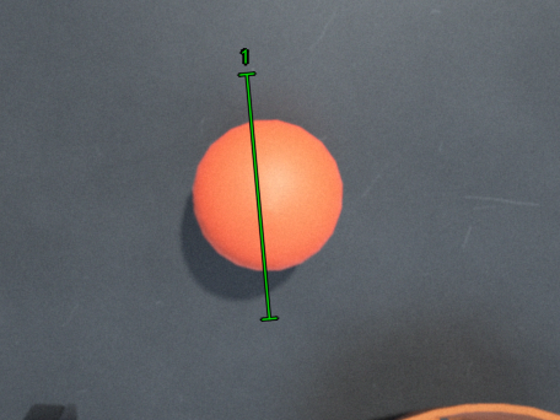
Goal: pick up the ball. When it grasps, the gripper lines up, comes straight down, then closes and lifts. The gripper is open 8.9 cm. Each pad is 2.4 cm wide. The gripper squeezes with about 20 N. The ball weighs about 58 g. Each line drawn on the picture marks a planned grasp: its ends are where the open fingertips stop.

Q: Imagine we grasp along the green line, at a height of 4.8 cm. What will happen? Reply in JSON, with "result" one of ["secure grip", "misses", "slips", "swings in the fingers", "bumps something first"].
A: {"result": "slips"}
